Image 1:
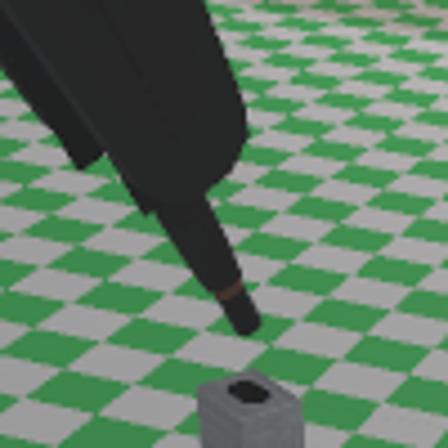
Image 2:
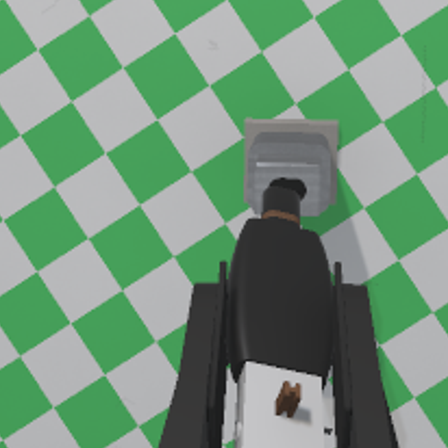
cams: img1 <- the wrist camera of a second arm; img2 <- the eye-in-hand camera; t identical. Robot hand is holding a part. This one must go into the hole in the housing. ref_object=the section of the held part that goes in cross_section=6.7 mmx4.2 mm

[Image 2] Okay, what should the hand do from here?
Tilt the part's tail end 25° toward the top of the picture, pivoting on its tip. Roll it 16° counterclockwise, as seen from its tail end. Shift the part 1 mm right and 1 mm toward the bottom of the picture. Then guide it straight in.
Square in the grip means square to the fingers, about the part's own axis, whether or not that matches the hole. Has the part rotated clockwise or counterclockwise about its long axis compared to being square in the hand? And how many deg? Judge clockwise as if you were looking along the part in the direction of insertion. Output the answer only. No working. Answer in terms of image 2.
Clockwise, 16°
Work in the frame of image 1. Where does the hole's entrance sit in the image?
x=248, y=392
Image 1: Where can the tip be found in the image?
x=246, y=321
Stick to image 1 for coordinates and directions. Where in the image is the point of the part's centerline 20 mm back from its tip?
x=183, y=209
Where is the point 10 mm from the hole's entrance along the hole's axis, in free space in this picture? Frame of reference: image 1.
x=244, y=325
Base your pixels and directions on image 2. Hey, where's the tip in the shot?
x=281, y=196
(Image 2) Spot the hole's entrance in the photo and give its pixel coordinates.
x=287, y=190
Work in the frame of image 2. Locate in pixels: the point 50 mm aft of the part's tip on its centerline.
x=278, y=431
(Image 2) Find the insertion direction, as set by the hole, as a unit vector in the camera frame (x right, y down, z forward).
[0.03, -0.11, 0.99]
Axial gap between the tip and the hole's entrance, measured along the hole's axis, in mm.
10 mm
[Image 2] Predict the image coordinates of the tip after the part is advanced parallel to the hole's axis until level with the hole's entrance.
x=282, y=185
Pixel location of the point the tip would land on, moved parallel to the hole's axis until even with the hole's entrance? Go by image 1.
x=250, y=388
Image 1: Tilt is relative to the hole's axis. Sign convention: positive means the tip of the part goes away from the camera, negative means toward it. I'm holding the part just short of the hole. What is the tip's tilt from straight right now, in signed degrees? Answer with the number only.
15
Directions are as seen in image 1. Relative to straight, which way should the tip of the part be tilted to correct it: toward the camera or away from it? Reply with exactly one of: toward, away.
toward
